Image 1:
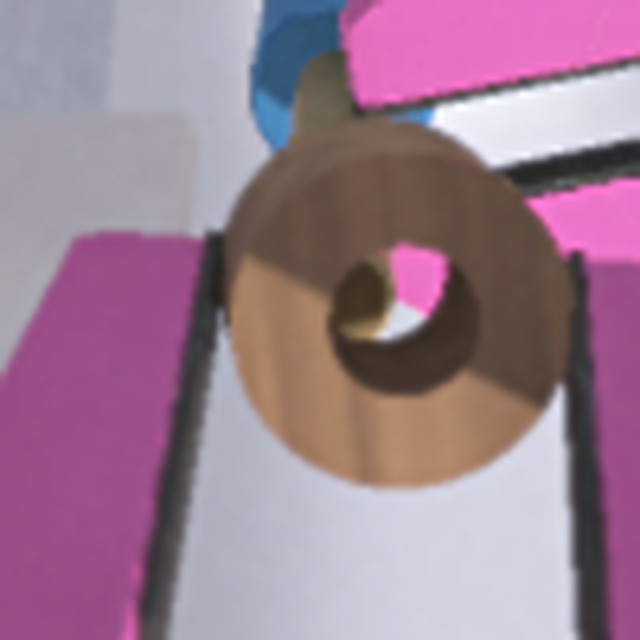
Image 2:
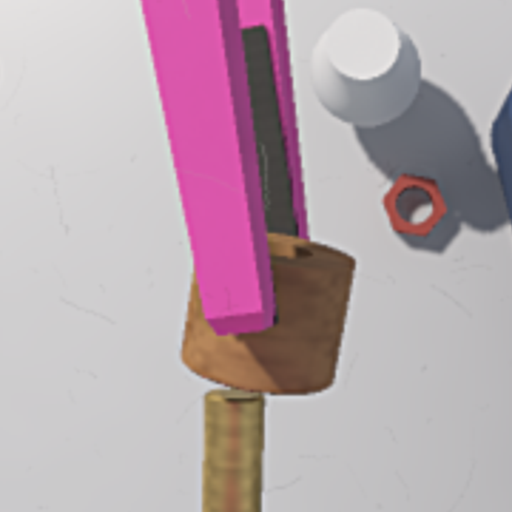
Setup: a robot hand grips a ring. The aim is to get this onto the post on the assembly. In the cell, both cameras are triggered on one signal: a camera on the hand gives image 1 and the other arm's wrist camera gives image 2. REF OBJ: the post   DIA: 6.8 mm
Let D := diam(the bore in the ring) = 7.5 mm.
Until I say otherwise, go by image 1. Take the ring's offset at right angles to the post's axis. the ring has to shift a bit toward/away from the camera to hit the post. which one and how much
away, 2.8 mm

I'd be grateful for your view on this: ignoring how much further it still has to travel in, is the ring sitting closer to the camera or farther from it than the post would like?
closer

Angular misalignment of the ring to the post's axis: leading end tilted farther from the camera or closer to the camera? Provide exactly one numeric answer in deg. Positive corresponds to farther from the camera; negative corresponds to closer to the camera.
9

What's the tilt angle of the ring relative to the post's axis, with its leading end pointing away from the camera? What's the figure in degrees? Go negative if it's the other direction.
9

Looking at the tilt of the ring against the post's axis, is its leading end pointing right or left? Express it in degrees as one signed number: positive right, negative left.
-6

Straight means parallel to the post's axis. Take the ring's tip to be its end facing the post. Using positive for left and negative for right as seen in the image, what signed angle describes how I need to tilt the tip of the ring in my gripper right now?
-6°

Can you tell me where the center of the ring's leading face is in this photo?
(374, 271)

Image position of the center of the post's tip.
(333, 299)

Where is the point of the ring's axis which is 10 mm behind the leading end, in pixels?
(395, 308)

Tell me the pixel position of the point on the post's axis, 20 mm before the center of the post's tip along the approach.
(327, 440)

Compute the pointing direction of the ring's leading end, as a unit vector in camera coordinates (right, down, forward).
[-0.13, -0.02, 0.99]

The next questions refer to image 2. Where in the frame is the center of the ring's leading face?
(257, 369)

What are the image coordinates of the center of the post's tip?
(234, 392)

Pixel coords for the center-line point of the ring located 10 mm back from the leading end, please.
(272, 280)

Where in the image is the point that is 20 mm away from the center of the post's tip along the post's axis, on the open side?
(239, 211)

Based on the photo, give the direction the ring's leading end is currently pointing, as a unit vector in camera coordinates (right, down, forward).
[-0.15, 0.93, 0.32]

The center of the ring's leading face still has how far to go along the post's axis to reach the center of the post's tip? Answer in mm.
3.1 mm

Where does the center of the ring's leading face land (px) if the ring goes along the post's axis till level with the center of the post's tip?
(256, 398)

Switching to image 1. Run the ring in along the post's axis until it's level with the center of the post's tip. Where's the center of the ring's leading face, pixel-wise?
(374, 252)
